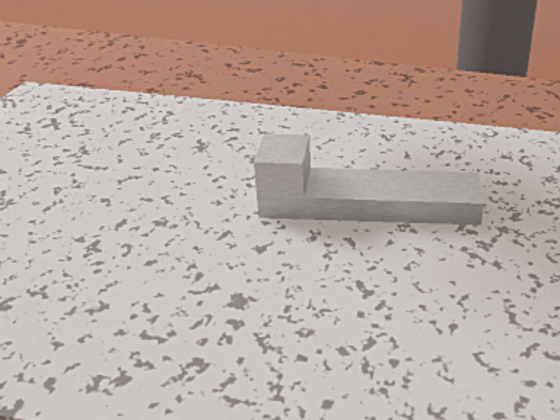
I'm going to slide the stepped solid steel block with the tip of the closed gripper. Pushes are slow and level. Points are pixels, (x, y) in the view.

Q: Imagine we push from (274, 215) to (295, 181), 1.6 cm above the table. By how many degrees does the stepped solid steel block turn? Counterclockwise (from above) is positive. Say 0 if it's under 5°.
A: -25
